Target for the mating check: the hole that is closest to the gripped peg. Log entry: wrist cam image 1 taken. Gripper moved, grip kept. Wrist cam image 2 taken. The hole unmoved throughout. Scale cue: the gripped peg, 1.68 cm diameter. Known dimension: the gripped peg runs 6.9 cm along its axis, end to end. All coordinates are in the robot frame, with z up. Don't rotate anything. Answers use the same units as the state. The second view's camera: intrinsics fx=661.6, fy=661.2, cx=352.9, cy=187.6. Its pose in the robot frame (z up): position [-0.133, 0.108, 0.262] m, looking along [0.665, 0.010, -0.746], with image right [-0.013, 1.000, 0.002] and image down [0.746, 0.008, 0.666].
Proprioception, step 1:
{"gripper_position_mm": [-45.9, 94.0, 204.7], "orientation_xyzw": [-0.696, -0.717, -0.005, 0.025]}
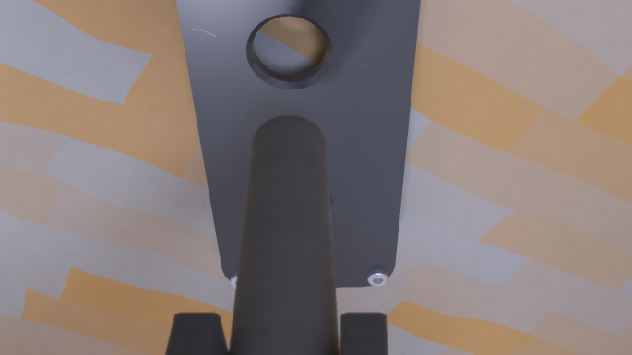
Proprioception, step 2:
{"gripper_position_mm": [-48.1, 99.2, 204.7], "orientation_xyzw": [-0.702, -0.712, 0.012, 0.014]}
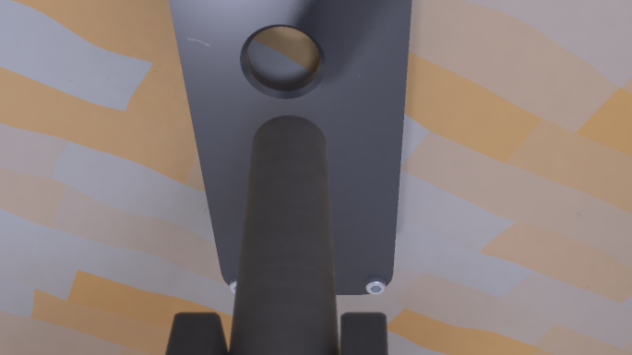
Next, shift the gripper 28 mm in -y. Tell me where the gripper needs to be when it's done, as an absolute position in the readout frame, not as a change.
[-48.1, 71.2, 204.7]
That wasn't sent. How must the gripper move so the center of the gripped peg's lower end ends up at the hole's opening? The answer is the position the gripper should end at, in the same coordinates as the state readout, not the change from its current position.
[-54.9, 96.2, 179.9]
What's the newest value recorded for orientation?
[-0.702, -0.712, 0.012, 0.014]
